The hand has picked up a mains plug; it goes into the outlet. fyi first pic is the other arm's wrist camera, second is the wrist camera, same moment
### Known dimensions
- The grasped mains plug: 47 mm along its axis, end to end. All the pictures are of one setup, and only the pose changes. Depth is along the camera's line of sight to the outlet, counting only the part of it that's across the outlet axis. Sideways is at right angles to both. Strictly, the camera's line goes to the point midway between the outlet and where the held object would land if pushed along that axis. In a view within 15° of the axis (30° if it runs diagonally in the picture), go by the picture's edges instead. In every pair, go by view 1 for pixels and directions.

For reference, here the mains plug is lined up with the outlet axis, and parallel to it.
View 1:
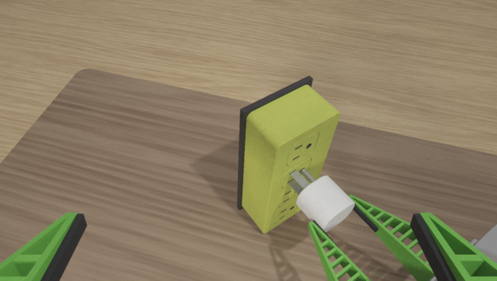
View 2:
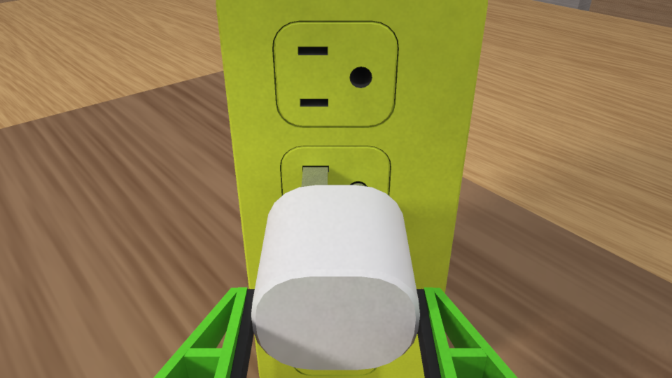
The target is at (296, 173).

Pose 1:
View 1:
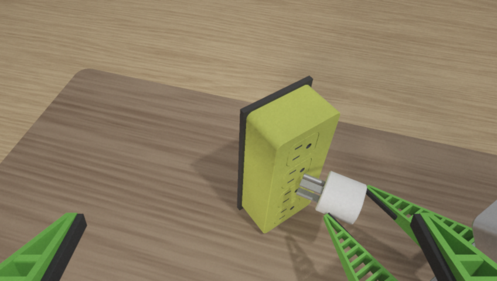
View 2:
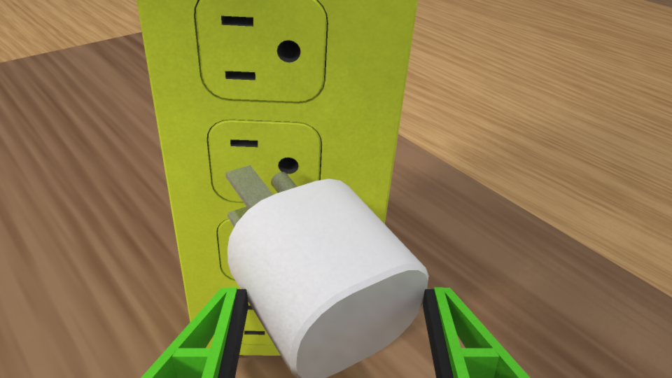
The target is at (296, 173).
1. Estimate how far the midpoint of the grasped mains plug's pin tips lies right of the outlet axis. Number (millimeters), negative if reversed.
-1.9
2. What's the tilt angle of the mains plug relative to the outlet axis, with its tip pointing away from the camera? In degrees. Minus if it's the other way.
-19

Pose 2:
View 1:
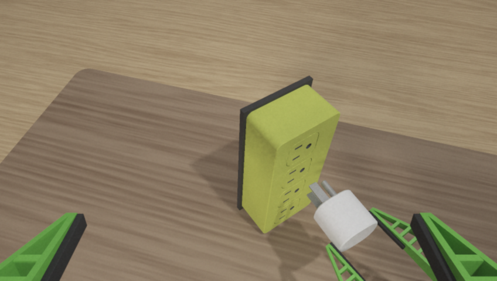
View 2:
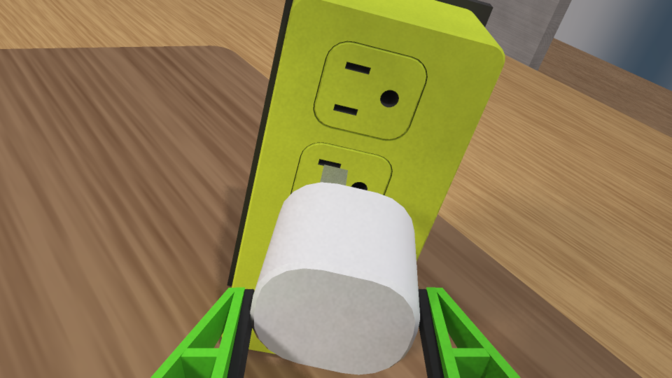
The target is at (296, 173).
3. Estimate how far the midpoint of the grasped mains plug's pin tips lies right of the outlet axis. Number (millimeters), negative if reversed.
4.8
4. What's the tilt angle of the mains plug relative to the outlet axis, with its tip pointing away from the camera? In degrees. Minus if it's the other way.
3

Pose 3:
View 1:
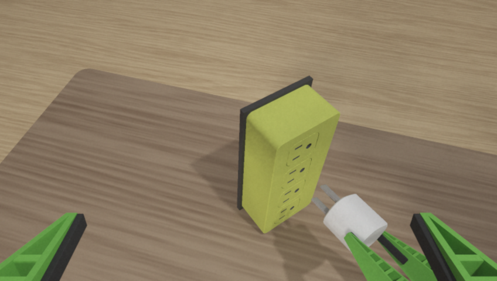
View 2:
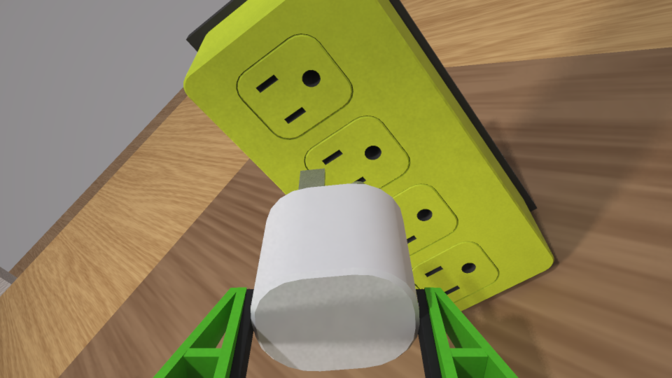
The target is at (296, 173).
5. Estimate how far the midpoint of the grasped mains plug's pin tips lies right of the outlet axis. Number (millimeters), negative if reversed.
5.0
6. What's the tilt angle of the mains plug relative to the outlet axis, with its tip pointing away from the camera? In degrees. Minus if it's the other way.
2
